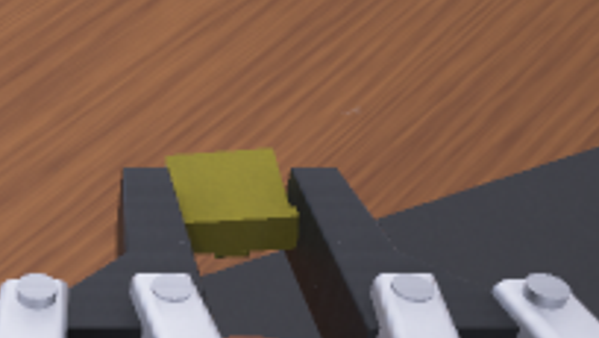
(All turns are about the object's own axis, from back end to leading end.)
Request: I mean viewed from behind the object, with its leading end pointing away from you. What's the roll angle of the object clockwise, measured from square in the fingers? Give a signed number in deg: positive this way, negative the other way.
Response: -8.4
